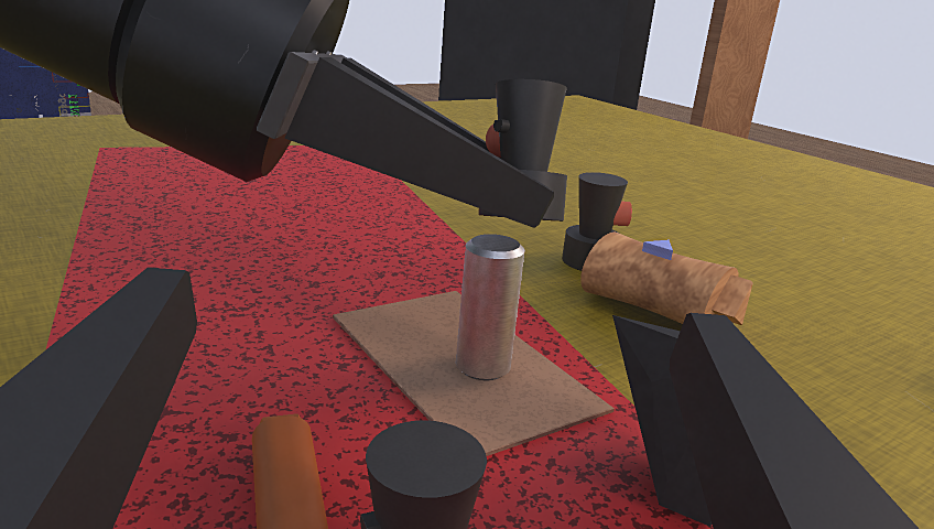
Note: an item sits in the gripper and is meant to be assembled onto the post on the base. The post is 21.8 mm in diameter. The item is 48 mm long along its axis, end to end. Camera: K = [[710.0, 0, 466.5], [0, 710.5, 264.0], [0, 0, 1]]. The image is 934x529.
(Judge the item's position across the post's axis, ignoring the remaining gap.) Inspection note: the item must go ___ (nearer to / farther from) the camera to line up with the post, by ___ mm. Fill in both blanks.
Nearer to, 8.8 mm
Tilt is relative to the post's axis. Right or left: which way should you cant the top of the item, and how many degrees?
Right, 2 degrees
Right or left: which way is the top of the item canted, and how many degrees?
Left, 2 degrees
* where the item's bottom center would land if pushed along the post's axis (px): [518, 236]
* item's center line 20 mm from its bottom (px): [524, 164]
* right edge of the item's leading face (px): [563, 221]
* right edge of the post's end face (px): [519, 245]
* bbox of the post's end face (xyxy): [471, 234, 519, 251]
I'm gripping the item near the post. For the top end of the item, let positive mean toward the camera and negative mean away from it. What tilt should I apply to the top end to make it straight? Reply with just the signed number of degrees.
19
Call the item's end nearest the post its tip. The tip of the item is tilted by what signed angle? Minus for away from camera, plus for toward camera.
+19°
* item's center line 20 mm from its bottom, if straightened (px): [526, 165]
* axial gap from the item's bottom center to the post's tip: 7.4 mm
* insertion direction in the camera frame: [-0.08, 0.92, 0.38]
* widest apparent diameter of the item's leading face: 85 px
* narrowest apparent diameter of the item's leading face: 1 px
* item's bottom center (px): [520, 218]
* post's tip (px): [495, 242]
